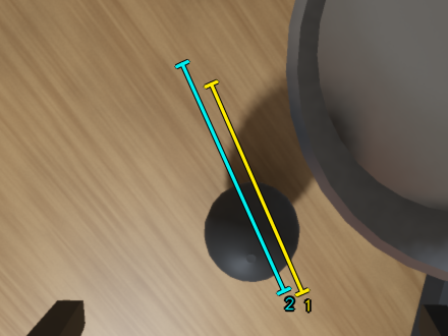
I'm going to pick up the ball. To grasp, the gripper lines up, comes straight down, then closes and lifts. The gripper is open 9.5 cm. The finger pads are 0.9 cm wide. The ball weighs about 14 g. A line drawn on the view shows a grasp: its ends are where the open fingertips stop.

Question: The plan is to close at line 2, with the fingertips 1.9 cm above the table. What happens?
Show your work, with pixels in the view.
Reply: Open fingertips: [182, 64] and [283, 290]
Way in: clear.
The fingers overlap it by 1.6 cm from their tips.
Width at the pads: 3.4 cm
Once gripped, the pads press on it about 10° from head-on.
Weight: about 14 g
Center of mass: [252, 230], 0.2 cm horizontally from the middle of where it's gripped
The pads can hold that.
Answer: It's held firmly, and lifts cleanly.
